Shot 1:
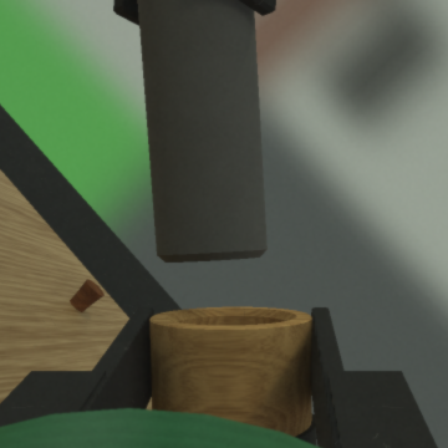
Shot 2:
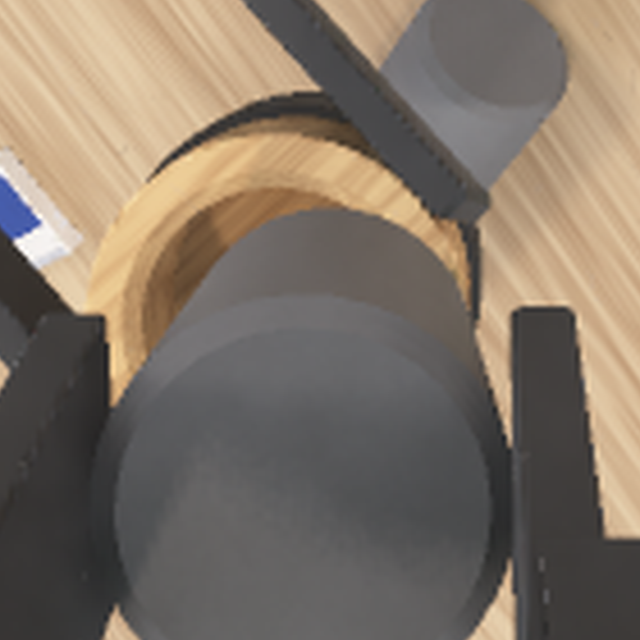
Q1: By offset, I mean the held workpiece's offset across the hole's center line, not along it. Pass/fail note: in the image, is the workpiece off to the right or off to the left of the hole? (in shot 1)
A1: Off to the left
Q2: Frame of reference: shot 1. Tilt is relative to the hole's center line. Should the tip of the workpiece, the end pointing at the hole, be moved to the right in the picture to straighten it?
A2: No
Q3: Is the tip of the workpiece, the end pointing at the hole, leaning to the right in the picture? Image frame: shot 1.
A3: Yes
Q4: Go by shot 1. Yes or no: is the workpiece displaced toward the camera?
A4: No
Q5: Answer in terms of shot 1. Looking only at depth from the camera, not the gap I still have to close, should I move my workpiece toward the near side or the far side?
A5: Toward the near side.
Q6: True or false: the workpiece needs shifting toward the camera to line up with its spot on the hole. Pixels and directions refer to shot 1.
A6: True
